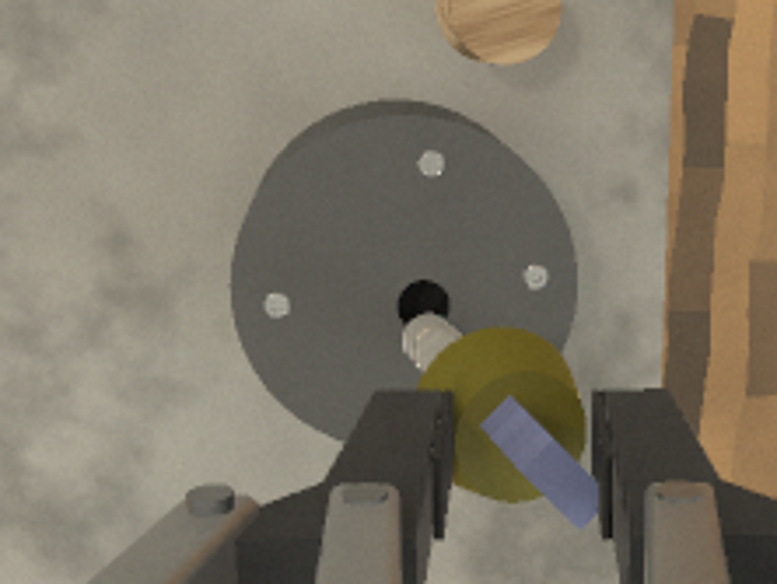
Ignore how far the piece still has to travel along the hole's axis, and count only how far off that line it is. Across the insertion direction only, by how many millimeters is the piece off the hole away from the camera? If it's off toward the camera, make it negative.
+5 mm
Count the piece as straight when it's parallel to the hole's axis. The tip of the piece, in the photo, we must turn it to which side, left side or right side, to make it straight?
right
